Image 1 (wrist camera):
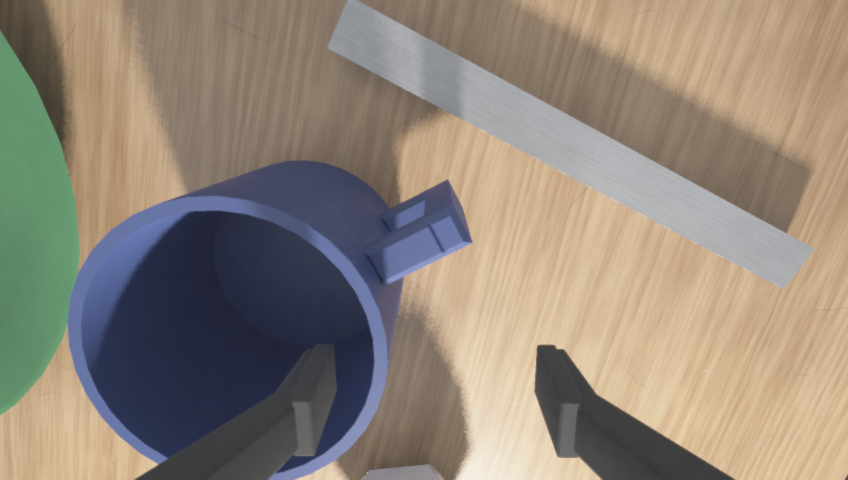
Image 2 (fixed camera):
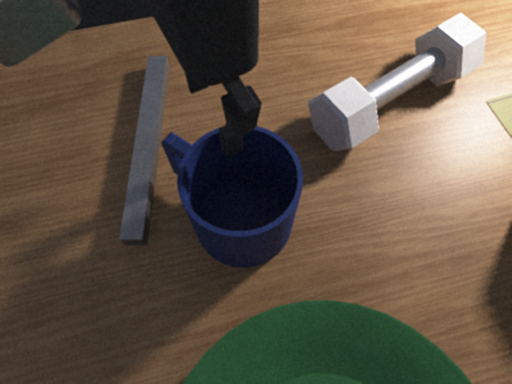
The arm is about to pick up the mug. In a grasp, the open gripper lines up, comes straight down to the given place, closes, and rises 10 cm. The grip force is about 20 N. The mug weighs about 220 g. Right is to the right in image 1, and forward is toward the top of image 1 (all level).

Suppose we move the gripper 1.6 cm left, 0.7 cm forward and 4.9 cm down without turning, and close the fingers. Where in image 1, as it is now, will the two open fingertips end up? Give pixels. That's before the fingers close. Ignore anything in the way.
(318, 281) and (465, 281)

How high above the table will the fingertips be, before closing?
2.9 cm

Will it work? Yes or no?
Yes

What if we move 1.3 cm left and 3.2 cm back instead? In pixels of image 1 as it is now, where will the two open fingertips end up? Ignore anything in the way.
(295, 466) and (482, 467)

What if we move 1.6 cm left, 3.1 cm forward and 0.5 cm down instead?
(273, 251) and (477, 251)

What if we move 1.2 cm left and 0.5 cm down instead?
(297, 358) and (489, 359)
